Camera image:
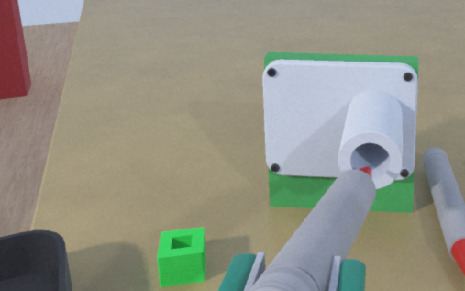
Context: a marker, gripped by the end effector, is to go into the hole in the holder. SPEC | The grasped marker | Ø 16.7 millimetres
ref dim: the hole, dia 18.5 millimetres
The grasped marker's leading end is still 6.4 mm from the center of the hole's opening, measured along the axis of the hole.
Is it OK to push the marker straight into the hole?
Not yet. Swing the marker's tail end 8.0 degrees to the right and 12.9 degrees further from the camera, pivoting on its leading end. Then guide it straight in.
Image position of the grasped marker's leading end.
(369, 166)
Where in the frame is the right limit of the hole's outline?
(390, 163)
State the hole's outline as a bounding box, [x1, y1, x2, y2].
[350, 142, 390, 179]
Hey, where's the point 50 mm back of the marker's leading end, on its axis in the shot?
(346, 203)
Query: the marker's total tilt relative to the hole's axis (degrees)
15.1 degrees
